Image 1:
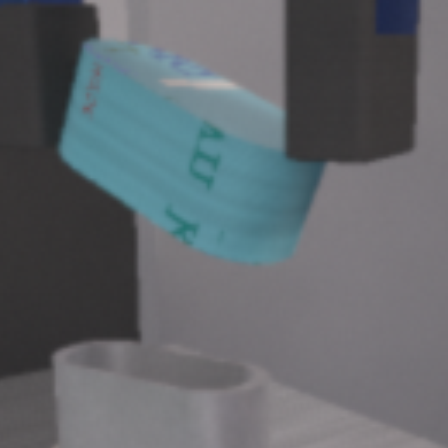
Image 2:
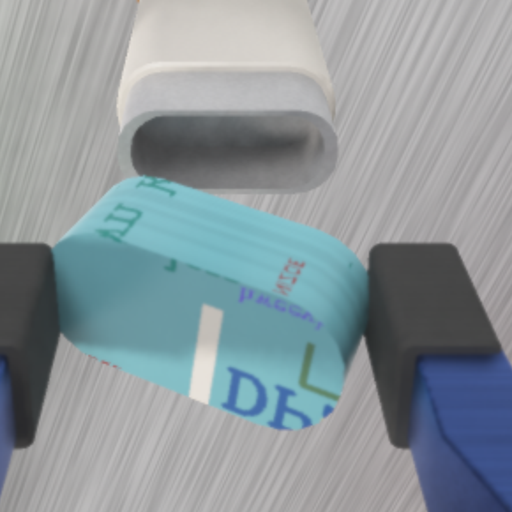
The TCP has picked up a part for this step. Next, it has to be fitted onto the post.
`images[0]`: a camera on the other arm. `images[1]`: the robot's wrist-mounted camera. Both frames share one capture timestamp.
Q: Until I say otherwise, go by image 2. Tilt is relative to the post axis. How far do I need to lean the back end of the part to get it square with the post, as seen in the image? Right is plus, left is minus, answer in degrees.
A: 22°
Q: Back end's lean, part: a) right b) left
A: b
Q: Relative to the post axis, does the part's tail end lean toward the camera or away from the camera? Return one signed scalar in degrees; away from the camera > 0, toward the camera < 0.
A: -1
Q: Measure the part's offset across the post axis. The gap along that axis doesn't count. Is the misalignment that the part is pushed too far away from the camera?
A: Yes
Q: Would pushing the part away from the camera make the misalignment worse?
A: Yes
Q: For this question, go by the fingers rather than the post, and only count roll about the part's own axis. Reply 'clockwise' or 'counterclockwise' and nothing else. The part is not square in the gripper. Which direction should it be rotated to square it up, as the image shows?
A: counterclockwise
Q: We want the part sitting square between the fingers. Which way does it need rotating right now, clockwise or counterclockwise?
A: It needs rotating counterclockwise, by 8°.
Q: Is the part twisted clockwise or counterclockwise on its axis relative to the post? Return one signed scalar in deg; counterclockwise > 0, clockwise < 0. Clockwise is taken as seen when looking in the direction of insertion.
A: -7
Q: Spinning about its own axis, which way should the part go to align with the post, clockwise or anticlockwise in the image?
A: It should go anticlockwise.
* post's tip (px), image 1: (157, 364)
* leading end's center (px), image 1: (173, 197)
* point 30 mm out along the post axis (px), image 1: (151, 138)
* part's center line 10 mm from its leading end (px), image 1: (194, 126)
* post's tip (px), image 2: (227, 152)
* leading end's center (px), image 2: (229, 263)
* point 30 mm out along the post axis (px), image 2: (231, 272)
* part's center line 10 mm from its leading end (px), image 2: (199, 308)
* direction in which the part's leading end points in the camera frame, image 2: [0.37, -0.37, 0.85]
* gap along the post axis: 22.1 mm
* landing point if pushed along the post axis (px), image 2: (226, 177)
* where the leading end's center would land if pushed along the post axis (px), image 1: (176, 357)
